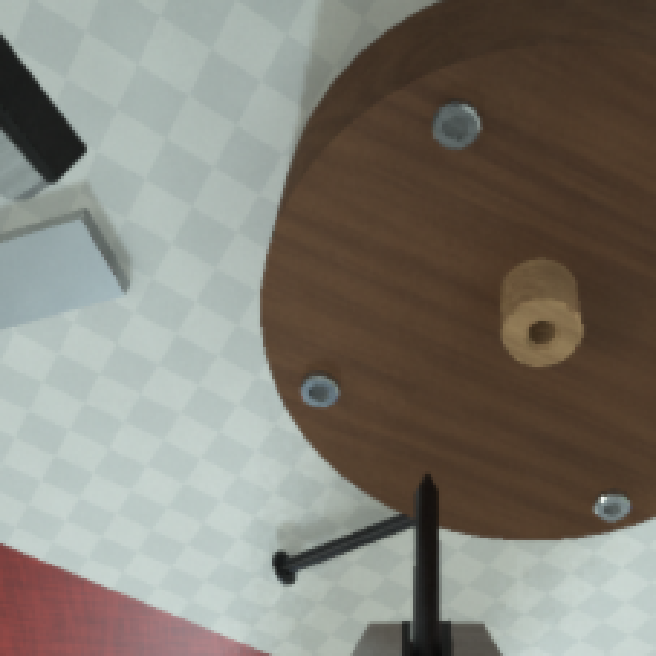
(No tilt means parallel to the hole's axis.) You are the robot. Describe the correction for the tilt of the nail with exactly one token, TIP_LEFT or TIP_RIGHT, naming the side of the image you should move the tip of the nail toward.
TIP_RIGHT
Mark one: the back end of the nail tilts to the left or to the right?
right
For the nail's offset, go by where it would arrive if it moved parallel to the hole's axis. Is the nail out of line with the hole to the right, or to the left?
left
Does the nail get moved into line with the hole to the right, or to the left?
right
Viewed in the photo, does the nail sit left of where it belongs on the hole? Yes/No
Yes
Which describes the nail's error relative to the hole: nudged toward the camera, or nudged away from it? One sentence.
It's nudged away from the camera.
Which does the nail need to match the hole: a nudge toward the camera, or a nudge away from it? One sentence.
It needs a nudge toward the camera.
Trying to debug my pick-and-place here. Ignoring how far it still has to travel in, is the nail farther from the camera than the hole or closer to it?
Farther
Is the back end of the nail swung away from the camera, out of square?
No
